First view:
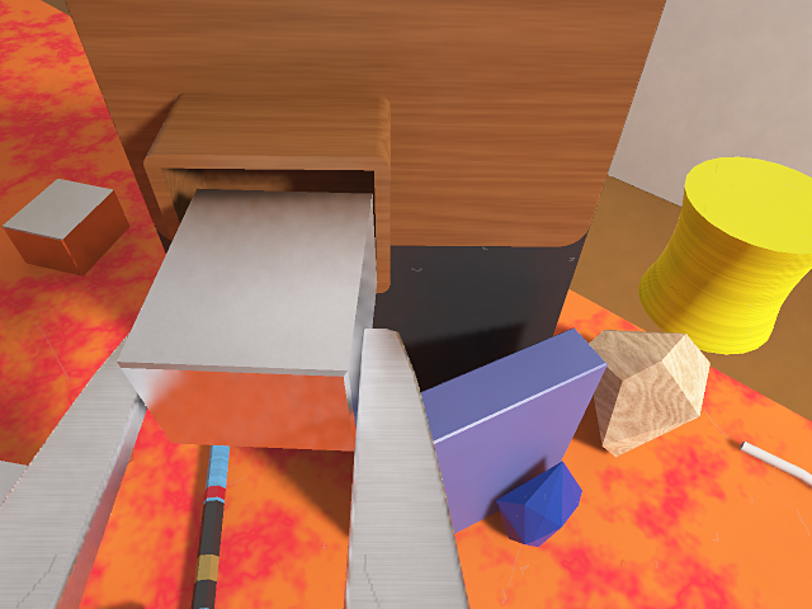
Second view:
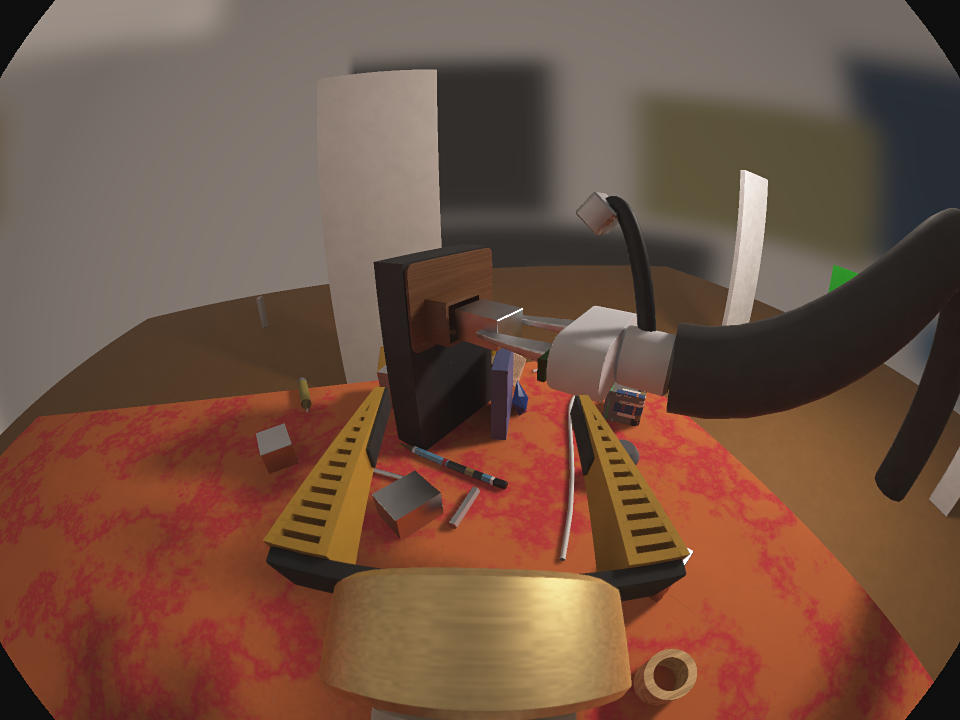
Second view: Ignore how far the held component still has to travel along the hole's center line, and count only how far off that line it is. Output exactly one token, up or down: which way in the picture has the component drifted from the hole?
up
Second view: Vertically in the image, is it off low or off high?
High
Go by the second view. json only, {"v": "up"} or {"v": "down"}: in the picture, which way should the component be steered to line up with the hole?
{"v": "down"}
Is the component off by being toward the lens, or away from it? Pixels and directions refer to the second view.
Away from the lens, 3.3 mm.
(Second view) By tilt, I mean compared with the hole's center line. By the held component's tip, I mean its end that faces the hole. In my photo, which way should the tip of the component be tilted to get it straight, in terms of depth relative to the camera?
Toward the camera
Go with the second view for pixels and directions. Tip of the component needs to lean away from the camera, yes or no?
No
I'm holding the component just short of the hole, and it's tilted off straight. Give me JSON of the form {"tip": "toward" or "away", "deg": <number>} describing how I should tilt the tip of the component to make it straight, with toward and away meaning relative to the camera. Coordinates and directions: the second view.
{"tip": "toward", "deg": 3}
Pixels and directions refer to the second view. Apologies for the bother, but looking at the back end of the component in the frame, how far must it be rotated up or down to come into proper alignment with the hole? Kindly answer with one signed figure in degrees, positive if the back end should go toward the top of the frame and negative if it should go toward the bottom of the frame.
+3°
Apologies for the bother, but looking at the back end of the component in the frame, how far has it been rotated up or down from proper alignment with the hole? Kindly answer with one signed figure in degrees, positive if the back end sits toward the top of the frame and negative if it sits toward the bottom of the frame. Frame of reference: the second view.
-3°
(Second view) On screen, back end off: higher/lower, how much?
Lower, 3°
